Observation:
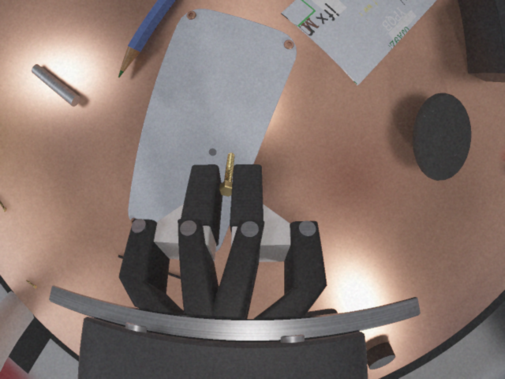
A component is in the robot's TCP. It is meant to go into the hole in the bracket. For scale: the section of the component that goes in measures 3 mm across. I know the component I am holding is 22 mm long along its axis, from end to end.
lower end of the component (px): (231, 155)
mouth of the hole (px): (212, 152)
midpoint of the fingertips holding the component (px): (228, 179)
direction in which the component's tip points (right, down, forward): [0.00, -0.68, 0.73]
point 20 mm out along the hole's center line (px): (203, 161)
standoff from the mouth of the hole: 1.48 cm
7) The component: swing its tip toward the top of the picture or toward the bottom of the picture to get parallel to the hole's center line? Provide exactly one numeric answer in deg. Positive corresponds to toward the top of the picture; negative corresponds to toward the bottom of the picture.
-22
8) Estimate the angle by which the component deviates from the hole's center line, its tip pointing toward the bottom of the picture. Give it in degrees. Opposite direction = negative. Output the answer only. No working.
-22
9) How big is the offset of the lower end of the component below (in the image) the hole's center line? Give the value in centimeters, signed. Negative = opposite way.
-0.14
